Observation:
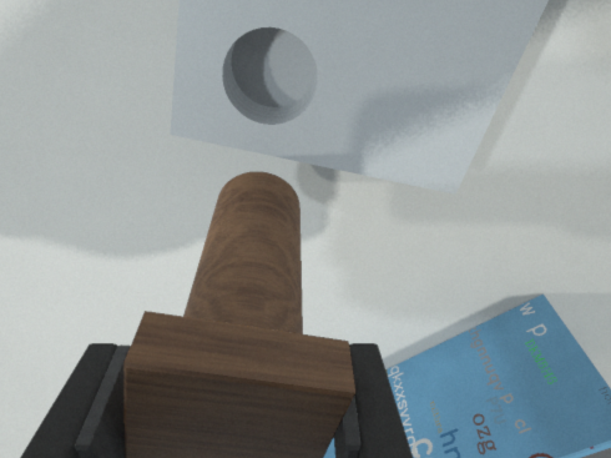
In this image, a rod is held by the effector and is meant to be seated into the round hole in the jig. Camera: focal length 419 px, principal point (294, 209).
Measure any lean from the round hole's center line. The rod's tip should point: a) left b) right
b
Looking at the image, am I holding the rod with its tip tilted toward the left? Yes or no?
Yes
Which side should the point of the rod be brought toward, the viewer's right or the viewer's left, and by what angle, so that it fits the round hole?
The viewer's right, 2°
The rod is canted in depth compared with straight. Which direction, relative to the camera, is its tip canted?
Toward the camera
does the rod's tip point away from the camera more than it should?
no
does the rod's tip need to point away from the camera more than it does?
yes
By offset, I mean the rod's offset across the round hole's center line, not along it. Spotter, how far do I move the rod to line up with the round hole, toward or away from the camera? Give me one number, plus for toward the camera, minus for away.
+36.5 mm
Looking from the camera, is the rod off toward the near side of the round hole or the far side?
Far side
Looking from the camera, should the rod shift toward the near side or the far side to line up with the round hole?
Near side
